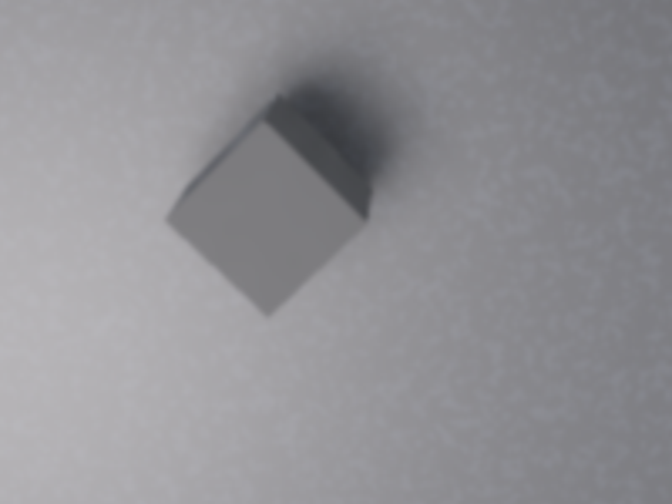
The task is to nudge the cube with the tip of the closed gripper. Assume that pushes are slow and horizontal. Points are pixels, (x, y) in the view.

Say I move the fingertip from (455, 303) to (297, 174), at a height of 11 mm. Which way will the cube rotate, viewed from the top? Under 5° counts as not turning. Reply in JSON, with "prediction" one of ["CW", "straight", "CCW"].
{"prediction": "CCW"}
